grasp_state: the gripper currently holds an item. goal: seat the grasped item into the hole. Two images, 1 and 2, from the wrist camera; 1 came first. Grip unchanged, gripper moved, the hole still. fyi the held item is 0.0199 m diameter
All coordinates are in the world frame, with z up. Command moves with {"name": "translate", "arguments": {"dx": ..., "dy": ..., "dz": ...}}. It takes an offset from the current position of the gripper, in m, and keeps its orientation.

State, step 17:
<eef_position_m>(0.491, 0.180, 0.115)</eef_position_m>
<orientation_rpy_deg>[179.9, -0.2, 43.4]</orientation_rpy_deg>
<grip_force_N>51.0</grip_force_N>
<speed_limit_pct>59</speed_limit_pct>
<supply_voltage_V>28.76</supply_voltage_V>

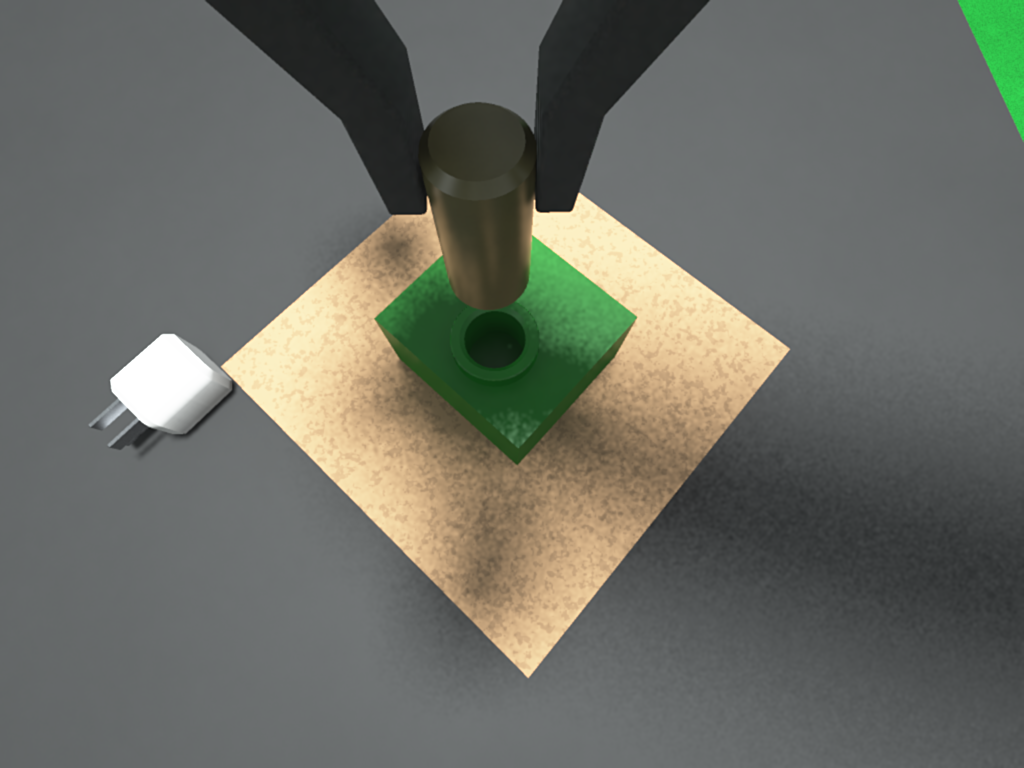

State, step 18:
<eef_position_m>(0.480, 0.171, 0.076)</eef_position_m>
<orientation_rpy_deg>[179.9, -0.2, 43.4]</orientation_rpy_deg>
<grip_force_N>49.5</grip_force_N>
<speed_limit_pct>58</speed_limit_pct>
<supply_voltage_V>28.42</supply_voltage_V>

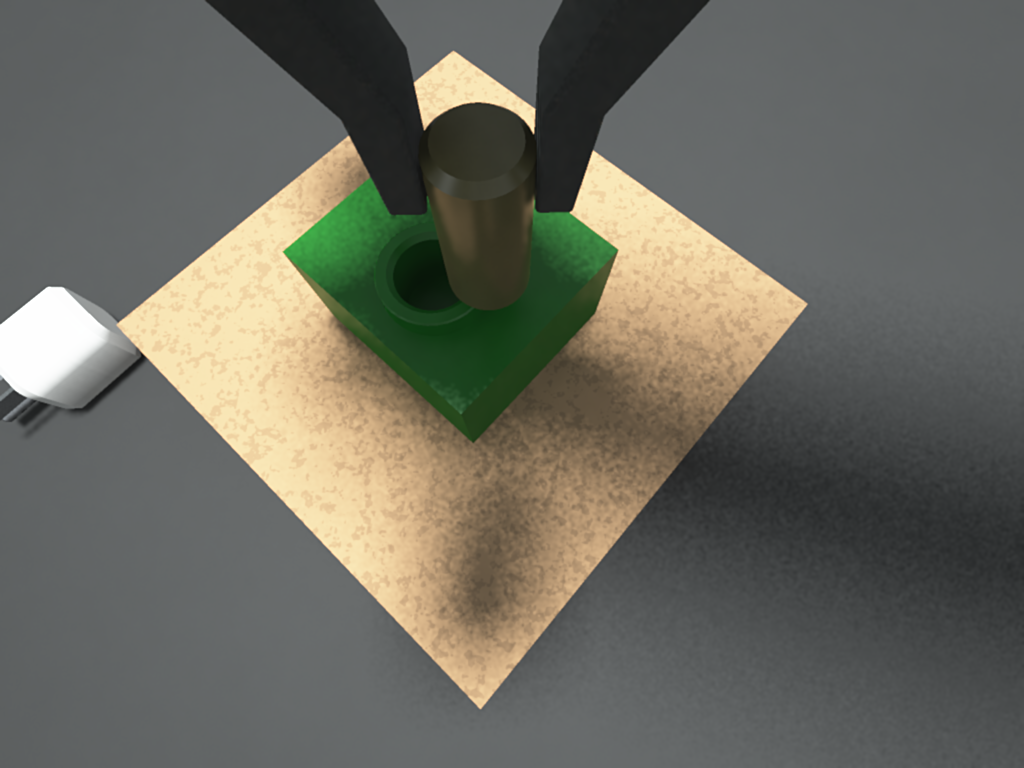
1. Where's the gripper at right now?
(0.480, 0.171, 0.076)

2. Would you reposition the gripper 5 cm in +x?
{"name": "translate", "arguments": {"dx": 0.050, "dy": 0.000, "dz": 0.000}}
